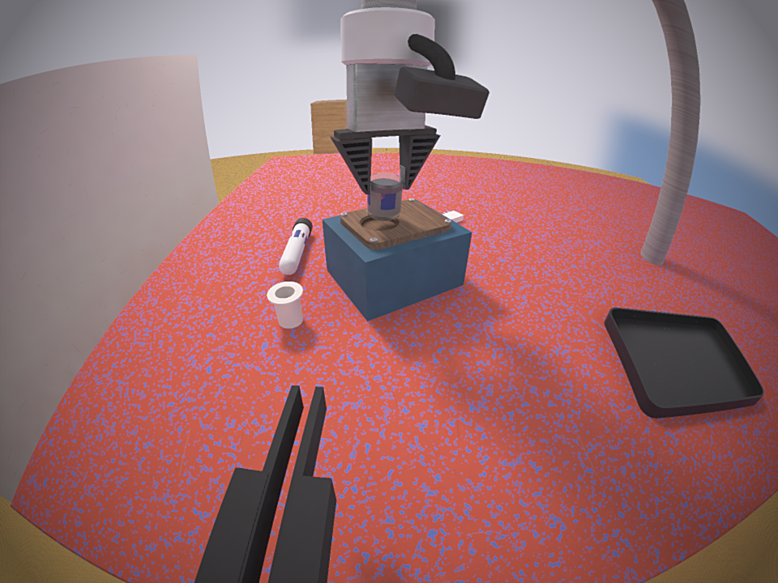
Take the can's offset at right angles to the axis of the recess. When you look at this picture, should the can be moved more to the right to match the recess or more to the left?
left

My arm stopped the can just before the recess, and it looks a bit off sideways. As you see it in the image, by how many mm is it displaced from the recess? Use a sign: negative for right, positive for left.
-4.1 mm

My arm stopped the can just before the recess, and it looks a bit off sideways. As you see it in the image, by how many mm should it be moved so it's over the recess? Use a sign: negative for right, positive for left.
+4.1 mm

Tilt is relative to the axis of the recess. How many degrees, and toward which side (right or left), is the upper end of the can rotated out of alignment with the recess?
2.6° to the right

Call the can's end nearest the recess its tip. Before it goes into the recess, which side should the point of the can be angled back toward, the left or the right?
It should be angled back toward the right.

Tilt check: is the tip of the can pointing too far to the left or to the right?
left

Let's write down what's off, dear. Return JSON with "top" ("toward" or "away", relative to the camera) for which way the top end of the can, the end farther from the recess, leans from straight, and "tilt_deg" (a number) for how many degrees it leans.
{"top": "toward", "tilt_deg": 8.0}

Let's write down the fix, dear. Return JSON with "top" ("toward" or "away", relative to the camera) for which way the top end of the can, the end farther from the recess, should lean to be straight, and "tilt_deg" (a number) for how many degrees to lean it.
{"top": "away", "tilt_deg": 8.0}

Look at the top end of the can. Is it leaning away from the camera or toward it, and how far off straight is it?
Toward the camera, 8.0 degrees
